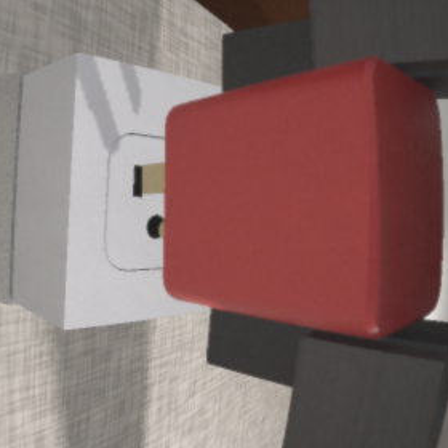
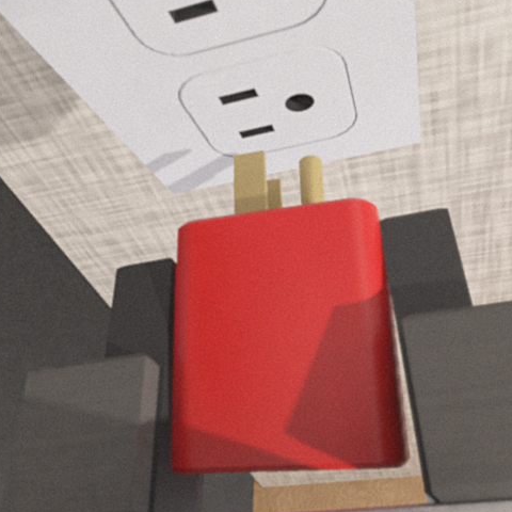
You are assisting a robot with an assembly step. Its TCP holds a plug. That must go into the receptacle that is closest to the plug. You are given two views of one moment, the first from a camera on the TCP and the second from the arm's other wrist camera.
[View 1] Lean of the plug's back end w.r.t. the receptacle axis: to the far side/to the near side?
near side
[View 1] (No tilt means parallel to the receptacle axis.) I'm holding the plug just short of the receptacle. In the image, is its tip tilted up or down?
Down
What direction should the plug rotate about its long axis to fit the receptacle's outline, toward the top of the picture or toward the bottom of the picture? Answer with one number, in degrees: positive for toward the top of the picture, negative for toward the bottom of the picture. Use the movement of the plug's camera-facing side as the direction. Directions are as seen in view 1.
0
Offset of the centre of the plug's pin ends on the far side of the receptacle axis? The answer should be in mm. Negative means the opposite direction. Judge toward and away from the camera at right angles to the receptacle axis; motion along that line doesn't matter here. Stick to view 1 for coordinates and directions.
-6
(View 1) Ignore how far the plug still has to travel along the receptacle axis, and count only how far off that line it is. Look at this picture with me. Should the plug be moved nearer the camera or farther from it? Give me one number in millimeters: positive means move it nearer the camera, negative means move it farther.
-6 mm
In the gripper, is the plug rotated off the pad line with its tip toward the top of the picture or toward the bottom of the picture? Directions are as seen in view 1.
down
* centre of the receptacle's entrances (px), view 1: (157, 203)
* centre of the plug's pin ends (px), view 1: (166, 204)
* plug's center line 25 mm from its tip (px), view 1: (249, 202)
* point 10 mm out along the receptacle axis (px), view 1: (184, 205)
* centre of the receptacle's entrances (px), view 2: (271, 109)
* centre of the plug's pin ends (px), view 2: (282, 164)
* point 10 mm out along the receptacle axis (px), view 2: (275, 150)
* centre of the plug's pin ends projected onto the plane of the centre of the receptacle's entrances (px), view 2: (278, 124)
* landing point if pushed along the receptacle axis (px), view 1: (139, 202)
